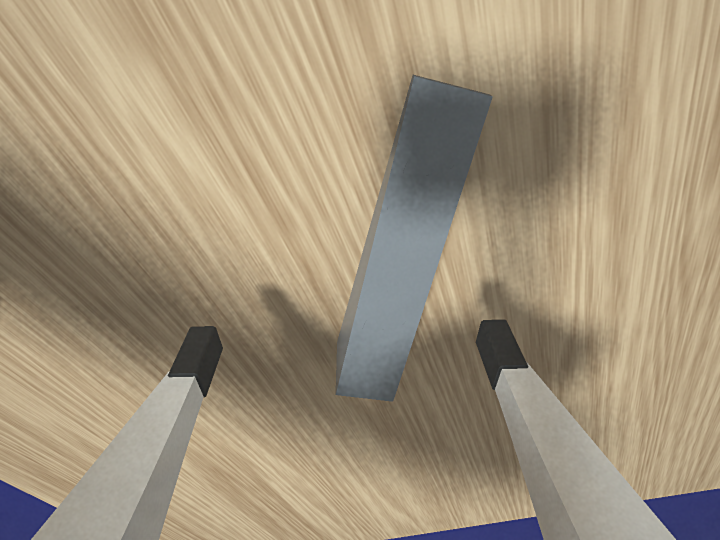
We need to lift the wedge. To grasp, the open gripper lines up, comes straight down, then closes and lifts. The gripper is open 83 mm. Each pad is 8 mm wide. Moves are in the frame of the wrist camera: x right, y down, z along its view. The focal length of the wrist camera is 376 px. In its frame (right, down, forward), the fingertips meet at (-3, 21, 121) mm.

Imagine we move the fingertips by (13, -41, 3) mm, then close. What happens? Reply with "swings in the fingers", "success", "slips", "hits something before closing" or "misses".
slips
